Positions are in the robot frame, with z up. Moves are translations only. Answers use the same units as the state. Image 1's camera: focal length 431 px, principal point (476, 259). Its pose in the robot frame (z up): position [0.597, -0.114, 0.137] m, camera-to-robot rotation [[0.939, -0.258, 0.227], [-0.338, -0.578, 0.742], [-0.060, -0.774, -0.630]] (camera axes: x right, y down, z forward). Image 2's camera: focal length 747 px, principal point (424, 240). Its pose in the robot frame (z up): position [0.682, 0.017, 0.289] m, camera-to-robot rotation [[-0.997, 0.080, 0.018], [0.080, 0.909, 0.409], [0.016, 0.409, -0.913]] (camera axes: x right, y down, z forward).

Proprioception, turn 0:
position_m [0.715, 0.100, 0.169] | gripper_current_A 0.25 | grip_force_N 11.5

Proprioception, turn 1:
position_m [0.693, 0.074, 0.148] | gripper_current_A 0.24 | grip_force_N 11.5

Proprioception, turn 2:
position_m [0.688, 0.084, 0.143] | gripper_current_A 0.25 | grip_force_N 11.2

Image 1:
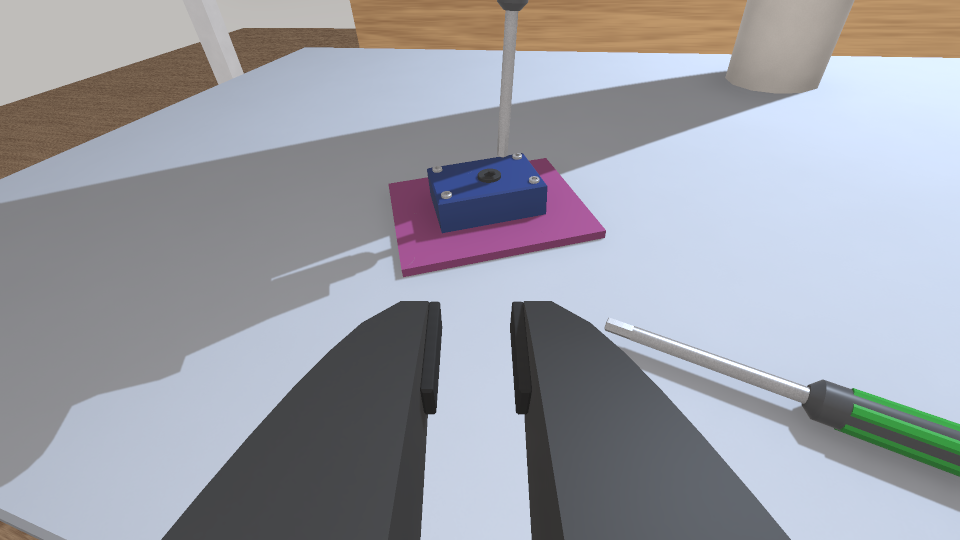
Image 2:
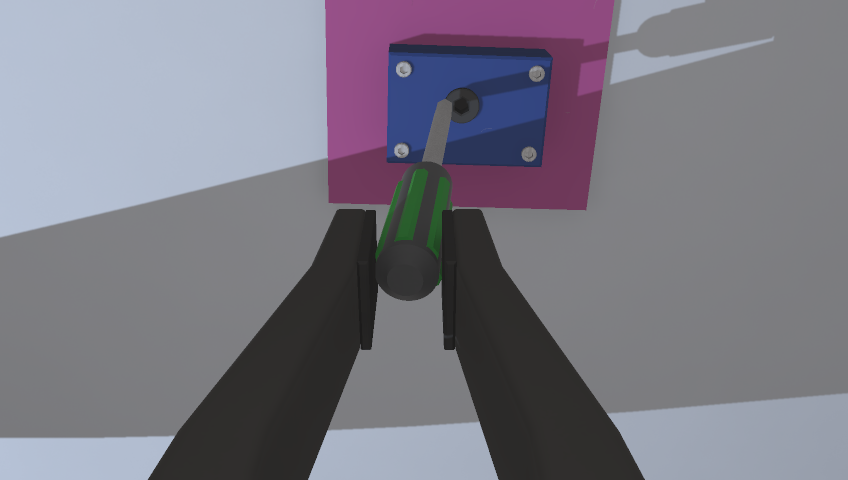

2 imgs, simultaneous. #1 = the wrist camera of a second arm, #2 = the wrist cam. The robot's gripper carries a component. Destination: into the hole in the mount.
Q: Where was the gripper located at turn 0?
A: [0.715, 0.100, 0.169]
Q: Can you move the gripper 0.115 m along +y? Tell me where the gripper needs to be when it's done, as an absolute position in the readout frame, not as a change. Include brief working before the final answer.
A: Now at [0.688, 0.084, 0.143]
Move by [0.000, 0.115, 0.000]
x: 0.688 + 0.000 = 0.688
y: 0.084 + 0.115 = 0.199
z: 0.143 + 0.000 = 0.143
Answer: [0.688, 0.199, 0.143]
